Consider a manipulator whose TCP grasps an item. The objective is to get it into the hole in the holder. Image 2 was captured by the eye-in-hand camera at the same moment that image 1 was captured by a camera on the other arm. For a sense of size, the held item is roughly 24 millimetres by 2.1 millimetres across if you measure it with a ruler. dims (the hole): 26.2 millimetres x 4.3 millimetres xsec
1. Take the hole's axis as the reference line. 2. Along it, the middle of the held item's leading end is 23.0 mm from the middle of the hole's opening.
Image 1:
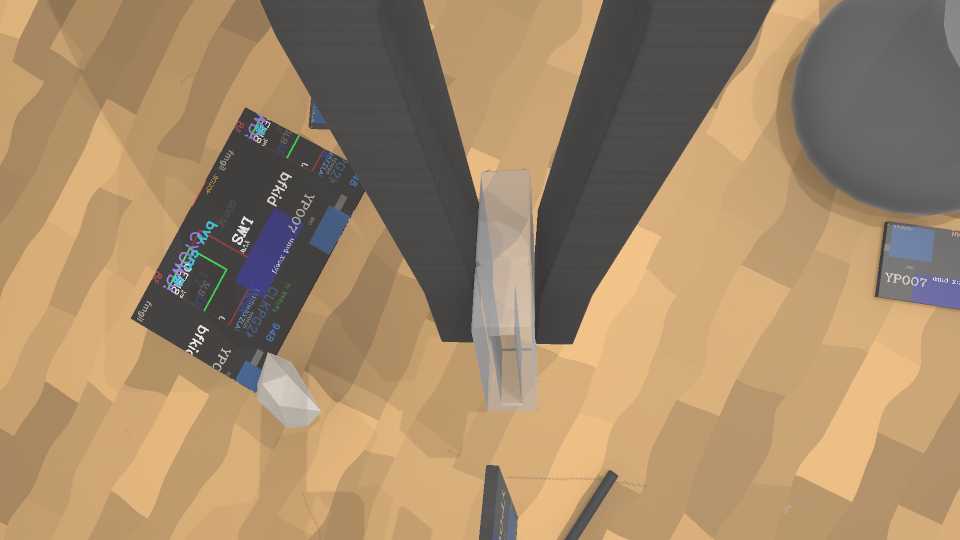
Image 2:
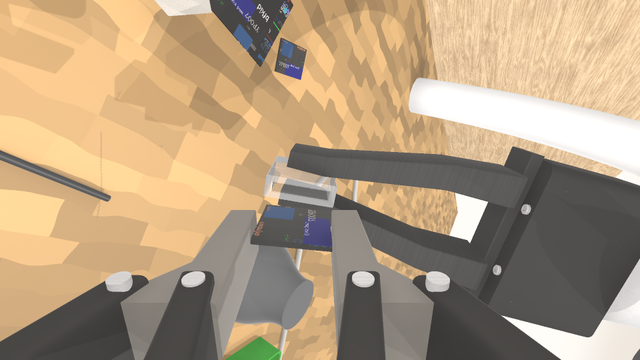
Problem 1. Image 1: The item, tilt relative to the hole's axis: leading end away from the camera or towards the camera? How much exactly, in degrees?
0 deg

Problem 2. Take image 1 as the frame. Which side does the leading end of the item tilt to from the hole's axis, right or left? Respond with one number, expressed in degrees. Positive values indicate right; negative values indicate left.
3

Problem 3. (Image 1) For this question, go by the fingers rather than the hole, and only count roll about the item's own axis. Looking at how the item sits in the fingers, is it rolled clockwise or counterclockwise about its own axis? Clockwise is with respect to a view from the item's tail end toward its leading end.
Clockwise

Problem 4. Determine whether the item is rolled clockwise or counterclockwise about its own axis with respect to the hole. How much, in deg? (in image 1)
Counterclockwise, 4 deg
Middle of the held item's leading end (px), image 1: (503, 492)
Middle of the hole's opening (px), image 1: (507, 373)
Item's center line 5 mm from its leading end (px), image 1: (501, 521)
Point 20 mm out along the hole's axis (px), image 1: (504, 474)
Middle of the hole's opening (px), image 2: (300, 191)
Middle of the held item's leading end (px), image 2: (297, 209)
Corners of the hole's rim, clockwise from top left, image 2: (272, 182), (329, 191), (327, 200), (271, 191)
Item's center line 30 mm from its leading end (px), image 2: (292, 242)
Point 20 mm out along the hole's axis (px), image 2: (297, 207)
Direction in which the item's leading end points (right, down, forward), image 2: [-0.02, -0.23, 0.97]
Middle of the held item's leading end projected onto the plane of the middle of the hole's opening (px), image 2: (300, 191)
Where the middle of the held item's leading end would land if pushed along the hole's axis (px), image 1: (505, 373)
